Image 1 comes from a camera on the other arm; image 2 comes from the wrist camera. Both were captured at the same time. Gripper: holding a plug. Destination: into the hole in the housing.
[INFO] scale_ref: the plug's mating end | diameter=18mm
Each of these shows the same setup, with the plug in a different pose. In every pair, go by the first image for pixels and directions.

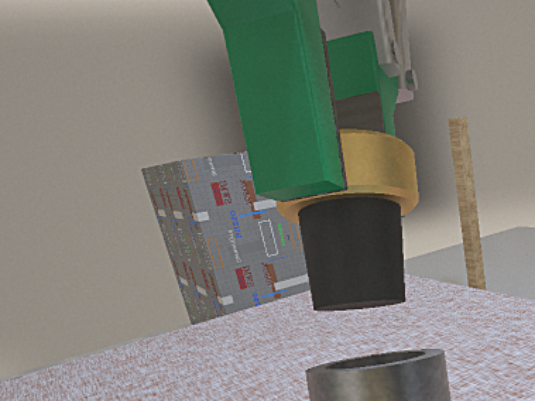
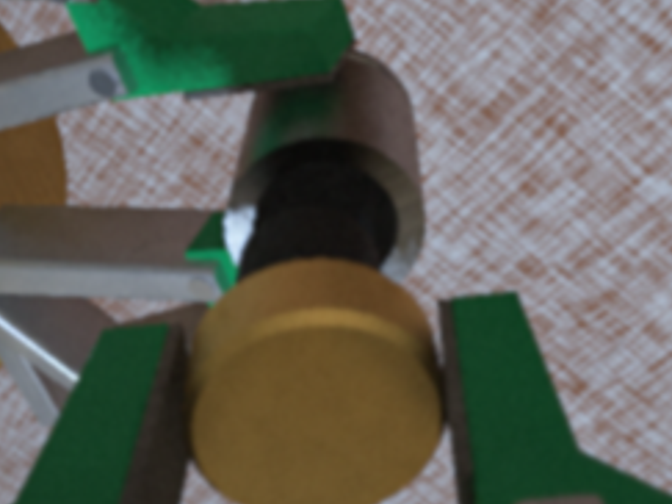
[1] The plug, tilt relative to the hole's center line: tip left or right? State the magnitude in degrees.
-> Left, 2°
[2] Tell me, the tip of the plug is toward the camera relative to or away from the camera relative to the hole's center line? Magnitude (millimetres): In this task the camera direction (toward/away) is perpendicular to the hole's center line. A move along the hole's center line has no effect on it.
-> Toward, 1.2 mm
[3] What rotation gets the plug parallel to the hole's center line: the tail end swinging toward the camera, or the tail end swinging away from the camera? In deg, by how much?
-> Toward, 4°
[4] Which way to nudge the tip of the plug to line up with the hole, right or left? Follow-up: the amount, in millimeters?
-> Right, 1.4 mm
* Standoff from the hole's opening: 10.2 mm

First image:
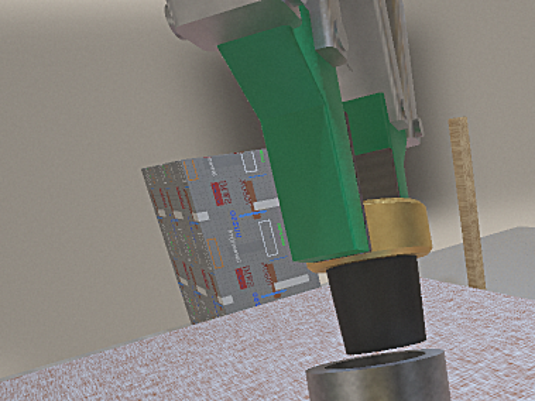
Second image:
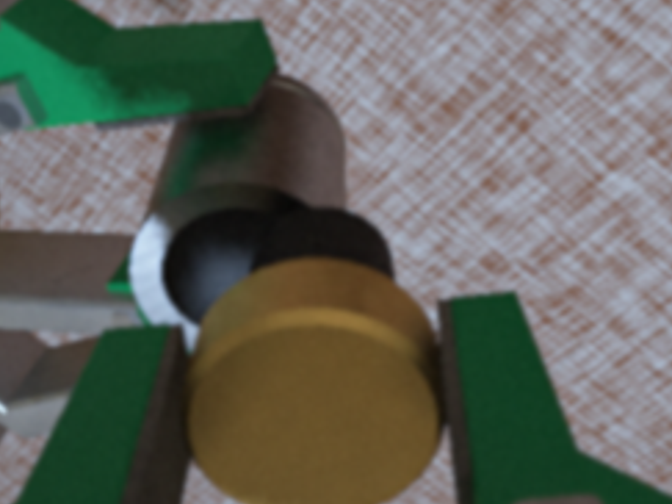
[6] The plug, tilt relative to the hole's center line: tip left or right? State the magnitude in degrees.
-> Right, 2°
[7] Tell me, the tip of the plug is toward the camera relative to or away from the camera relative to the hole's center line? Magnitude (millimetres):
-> Away, 9.8 mm
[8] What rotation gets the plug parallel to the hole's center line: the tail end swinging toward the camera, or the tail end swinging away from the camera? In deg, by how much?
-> 0°
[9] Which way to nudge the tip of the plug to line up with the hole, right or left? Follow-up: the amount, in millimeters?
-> Left, 2.4 mm
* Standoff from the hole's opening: 1.4 mm

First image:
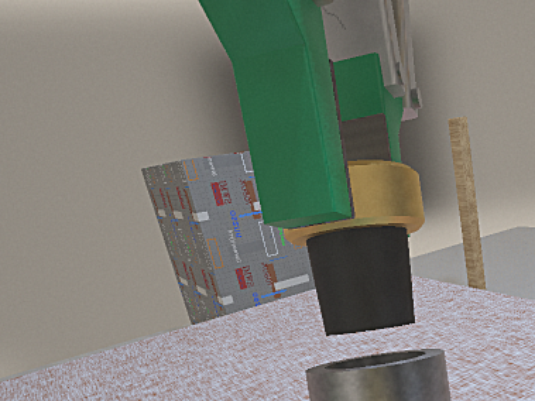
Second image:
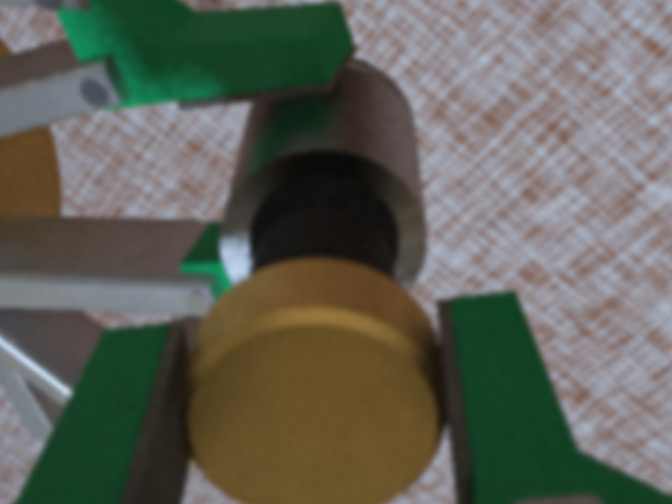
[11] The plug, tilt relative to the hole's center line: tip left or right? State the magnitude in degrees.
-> 0°
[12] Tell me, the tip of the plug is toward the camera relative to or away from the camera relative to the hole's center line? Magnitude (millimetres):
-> Away, 0.1 mm
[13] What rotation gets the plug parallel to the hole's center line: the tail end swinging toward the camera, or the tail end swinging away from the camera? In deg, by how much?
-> 0°
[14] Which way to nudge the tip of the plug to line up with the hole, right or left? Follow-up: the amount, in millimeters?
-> Right, 0.1 mm
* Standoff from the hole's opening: 5.8 mm

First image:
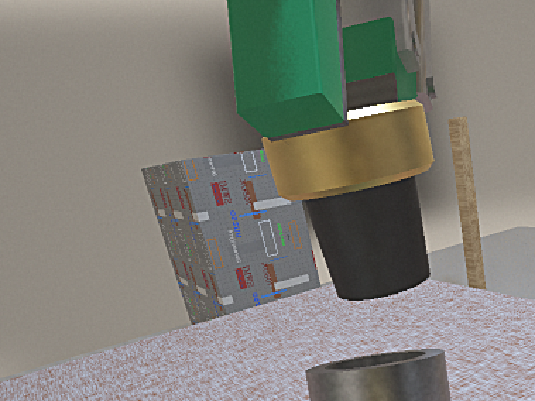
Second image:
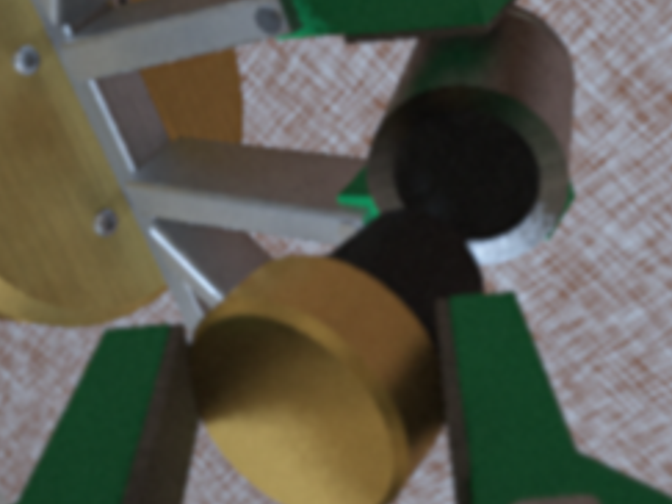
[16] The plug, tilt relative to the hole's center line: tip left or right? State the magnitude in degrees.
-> Right, 6°
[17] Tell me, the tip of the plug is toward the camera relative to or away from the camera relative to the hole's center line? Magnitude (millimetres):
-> Toward, 5.4 mm
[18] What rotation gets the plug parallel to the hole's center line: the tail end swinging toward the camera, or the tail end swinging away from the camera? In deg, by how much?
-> Away, 18°
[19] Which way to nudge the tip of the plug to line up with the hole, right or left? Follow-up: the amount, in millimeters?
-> Left, 3.3 mm
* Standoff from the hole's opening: 13.5 mm

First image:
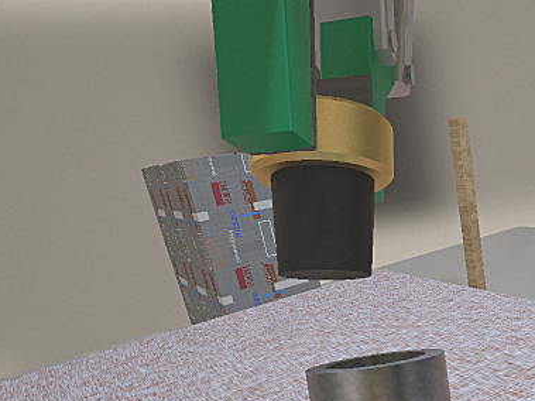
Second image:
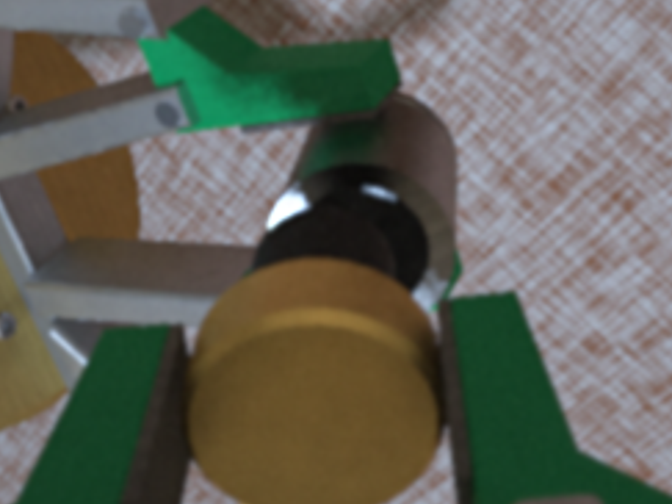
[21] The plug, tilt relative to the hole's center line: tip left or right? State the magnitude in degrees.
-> Left, 7°
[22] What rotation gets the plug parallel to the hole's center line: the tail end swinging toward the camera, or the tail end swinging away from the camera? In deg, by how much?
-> Toward, 3°
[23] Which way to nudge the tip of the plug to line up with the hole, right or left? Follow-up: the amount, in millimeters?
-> Right, 6.7 mm
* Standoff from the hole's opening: 16.5 mm
